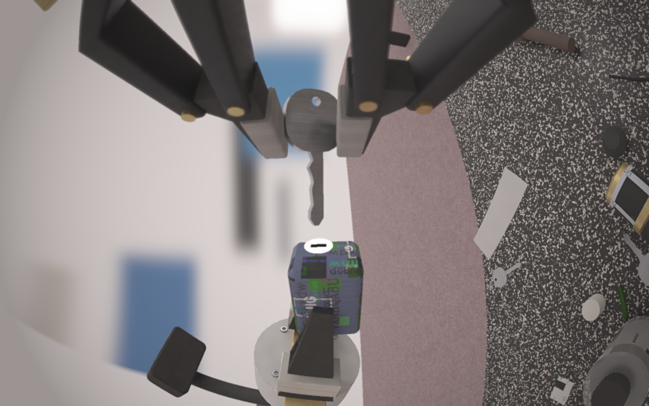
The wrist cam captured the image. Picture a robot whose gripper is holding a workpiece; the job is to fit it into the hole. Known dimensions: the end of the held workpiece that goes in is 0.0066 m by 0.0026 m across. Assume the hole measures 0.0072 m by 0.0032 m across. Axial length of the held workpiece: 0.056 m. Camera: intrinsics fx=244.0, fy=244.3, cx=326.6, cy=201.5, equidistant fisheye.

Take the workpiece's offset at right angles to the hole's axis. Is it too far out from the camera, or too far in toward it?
Too far in toward the camera, 2 mm.
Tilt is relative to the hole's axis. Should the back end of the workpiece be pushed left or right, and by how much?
Left, 2°
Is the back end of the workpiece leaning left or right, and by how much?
Right, 2°
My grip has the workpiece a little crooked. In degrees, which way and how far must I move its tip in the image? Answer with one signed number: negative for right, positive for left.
-2°
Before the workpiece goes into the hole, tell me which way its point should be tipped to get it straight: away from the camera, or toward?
Away
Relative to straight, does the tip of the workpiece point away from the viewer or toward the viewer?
toward
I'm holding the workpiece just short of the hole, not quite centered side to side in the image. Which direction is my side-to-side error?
Leftward.
